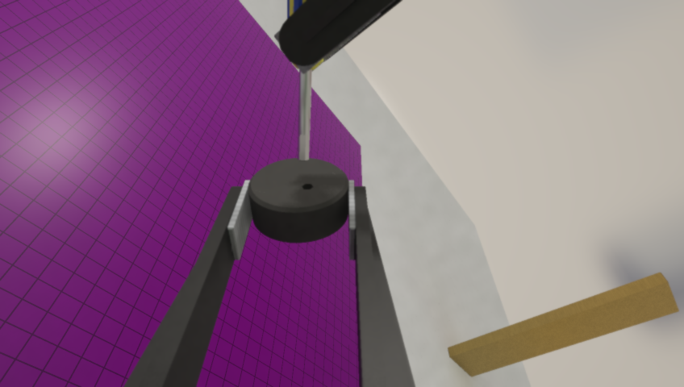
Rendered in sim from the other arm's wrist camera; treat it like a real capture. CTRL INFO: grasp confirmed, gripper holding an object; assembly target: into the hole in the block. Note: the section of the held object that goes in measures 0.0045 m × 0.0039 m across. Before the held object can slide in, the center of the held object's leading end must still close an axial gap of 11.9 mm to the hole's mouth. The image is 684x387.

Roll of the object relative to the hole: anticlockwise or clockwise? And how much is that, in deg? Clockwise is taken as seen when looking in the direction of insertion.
Can't tell exactly from this view: somewhere between 28 degrees clockwise and 11 degrees anticlockwise. A closer look or another angle would help.
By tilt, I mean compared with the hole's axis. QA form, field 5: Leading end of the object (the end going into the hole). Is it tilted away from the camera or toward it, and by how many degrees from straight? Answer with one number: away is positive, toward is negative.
-14°
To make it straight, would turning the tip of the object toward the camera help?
No
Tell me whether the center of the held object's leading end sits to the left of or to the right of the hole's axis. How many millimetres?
Left, 1.1 mm
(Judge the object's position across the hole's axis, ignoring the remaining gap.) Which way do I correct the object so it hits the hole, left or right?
right
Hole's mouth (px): (307, 186)
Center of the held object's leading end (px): (303, 159)
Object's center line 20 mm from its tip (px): (304, 106)
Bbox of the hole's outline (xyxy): [301, 183, 313, 189]
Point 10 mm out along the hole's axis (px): (306, 164)
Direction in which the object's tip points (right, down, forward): [-0.06, 0.93, 0.35]
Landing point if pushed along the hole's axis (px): (304, 186)
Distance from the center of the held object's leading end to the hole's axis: 1.3 mm
